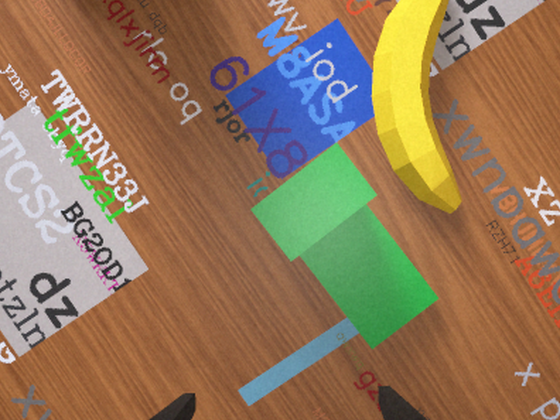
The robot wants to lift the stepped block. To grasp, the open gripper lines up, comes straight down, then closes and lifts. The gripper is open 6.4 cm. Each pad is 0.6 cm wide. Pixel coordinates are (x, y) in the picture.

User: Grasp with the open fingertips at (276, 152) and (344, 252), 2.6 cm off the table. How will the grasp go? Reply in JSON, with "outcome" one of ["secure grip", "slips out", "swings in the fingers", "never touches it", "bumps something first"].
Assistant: {"outcome": "secure grip"}
